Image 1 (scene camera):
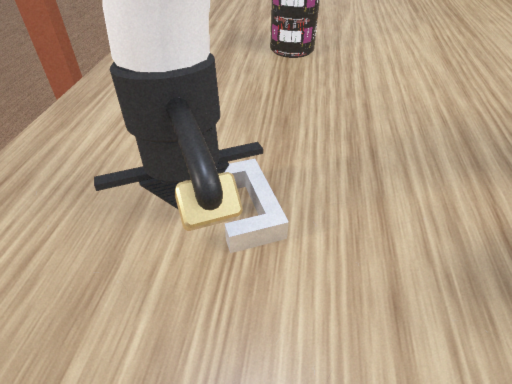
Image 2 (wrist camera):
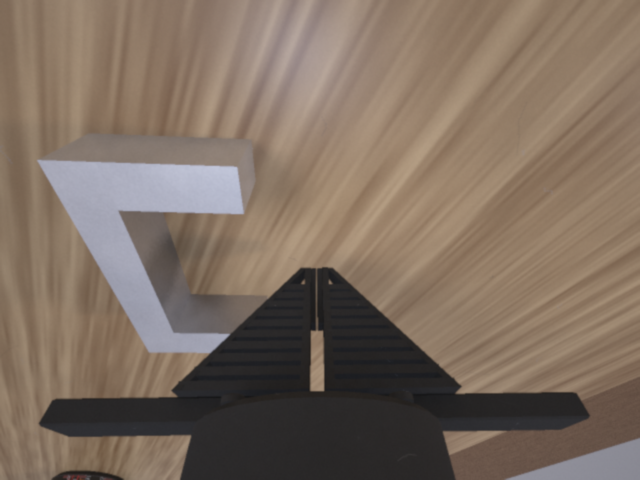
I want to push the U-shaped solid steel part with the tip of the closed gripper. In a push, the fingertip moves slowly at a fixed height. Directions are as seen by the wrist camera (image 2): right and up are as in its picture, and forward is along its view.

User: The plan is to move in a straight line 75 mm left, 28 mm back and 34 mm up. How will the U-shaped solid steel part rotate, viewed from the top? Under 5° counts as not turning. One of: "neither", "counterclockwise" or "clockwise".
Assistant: counterclockwise

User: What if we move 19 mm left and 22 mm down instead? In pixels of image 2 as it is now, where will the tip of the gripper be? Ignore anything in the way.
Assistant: (265, 330)

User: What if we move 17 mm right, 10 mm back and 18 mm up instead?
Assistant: (366, 220)
